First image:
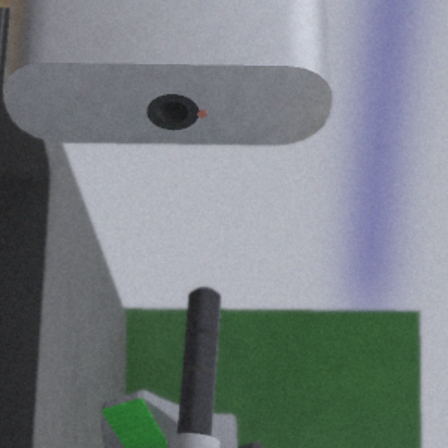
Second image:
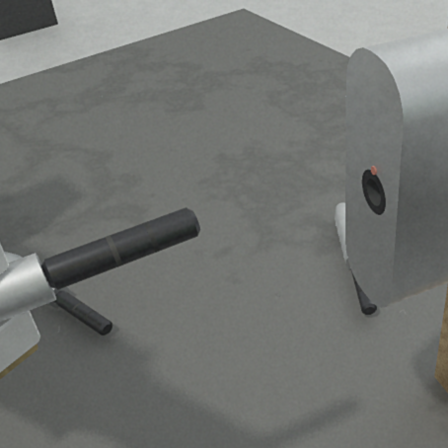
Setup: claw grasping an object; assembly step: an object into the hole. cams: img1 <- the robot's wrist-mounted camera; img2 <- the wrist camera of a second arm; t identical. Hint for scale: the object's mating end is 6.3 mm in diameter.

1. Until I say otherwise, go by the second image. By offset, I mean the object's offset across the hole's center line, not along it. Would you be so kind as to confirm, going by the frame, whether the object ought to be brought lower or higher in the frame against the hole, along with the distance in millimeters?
Lower, 5.4 mm
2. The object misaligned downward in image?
No
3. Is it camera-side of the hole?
Yes.
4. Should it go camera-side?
No.
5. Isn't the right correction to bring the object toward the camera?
No
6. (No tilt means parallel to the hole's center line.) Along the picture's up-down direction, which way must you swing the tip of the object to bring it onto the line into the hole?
Downward
